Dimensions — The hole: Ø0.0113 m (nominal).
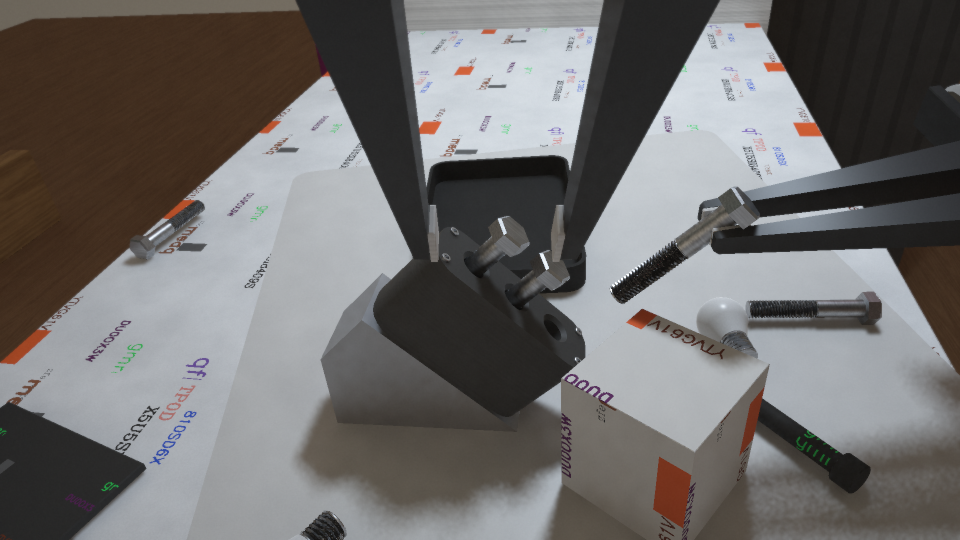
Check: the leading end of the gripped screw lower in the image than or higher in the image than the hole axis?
lower
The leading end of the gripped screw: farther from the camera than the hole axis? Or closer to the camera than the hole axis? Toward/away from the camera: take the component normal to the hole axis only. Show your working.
Leading end at (616, 295), hole at (555, 327)
Gap along the axis ≈ 31.2 mm
Pushed straight in, it lands at (565, 333)
Its miss has a component of 5.1 px farther from the camera
Scale that way ≈ 1.03 px/mm
Offset = 5.1 / 1.03 = 5.0 mm
=> farther
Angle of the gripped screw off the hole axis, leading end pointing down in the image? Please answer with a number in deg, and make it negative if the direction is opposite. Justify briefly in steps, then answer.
Leading end at (616, 295)
50 mm back along its center line: (712, 226)
If it were straight, that would be at (711, 225)
The difference has a component of 1.7 px down in the image
At about 2.54 px/mm, that's 1.7 / 2.54 = 0.7 mm
Its tail end leans asin(0.7 / 50) = 1° that way, so its leading end points up in the image
=> -1
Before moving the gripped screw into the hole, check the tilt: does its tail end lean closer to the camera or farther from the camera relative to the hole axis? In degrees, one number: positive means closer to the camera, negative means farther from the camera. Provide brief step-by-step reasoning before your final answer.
Leading end at (616, 295)
50 mm back along its center line: (712, 226)
If it were straight, that would be at (711, 225)
The difference has a component of 0.4 px farther from the camera
At about 0.59 px/mm, that's 0.4 / 0.59 = 0.7 mm
Its tail end leans asin(0.7 / 50) = 1° that way, so its leading end points closer to the camera
=> -1
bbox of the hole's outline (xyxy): [546, 317, 564, 338]
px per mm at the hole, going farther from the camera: 1.0
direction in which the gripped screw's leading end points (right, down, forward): [-0.66, 0.57, 0.49]
